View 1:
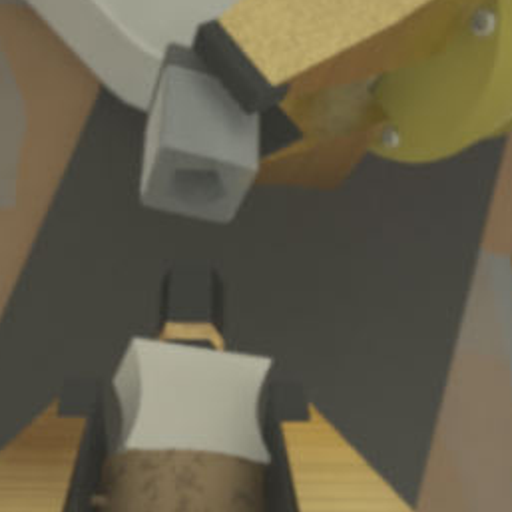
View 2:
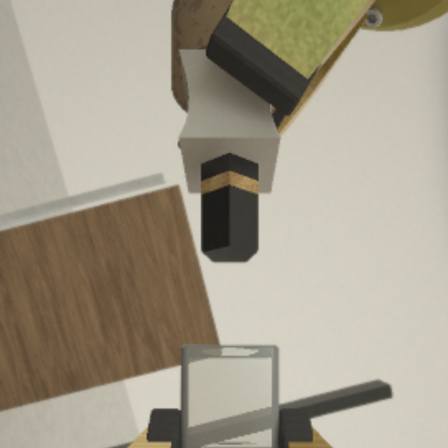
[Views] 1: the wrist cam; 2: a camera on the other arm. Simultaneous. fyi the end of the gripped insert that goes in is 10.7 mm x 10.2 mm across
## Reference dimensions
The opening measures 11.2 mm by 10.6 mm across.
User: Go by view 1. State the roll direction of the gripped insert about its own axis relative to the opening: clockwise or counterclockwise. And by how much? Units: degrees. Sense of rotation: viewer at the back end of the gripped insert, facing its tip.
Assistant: 0°

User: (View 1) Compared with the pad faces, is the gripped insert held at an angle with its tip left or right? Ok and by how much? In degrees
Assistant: 1° right

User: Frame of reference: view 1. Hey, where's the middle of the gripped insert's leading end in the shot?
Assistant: (192, 277)

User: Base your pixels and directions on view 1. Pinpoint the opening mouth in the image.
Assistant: (196, 188)

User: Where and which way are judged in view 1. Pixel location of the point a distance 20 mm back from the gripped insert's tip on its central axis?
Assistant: (187, 389)

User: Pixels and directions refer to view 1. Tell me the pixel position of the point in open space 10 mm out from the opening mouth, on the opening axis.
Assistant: (194, 235)

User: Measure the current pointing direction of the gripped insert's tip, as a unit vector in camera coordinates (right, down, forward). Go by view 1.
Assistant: [0.02, -0.92, 0.38]

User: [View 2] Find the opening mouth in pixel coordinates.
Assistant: (230, 352)

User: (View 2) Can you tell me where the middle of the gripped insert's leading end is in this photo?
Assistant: (229, 255)

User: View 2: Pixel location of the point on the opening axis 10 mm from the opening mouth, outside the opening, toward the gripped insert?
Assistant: (230, 299)

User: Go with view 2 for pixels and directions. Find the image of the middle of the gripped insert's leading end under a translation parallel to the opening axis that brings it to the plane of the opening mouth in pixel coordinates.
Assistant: (229, 352)

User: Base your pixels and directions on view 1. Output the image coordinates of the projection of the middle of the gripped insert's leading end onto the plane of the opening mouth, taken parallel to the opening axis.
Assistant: (196, 188)
